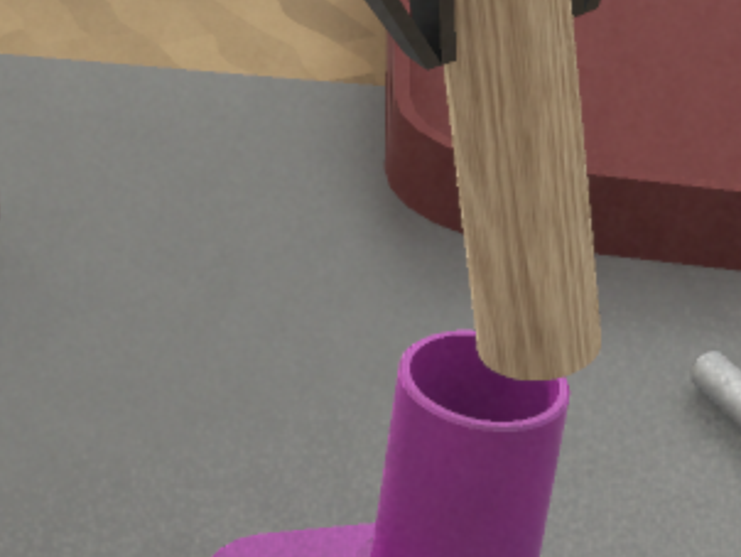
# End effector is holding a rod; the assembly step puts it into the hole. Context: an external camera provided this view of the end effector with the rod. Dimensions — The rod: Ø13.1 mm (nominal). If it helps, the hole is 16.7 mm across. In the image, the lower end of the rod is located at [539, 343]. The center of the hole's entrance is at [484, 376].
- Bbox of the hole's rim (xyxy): [409, 334, 559, 421]
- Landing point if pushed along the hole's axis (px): [526, 417]
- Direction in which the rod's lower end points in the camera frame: [0.16, 0.89, 0.43]

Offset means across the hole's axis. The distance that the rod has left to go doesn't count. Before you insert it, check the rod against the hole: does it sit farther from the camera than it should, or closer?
Closer

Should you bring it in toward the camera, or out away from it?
Out away from it

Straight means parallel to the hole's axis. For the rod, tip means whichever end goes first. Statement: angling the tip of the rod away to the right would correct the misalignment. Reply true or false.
false

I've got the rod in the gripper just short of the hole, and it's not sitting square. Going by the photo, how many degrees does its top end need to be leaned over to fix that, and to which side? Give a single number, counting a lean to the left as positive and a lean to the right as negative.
-13.1°
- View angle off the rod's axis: 54.5°

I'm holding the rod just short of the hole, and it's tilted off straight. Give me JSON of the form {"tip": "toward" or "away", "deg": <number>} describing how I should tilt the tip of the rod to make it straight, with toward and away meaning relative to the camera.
{"tip": "toward", "deg": 3.9}
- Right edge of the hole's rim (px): [559, 391]
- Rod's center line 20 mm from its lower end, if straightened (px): [568, 180]
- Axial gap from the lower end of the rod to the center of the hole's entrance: 10 mm
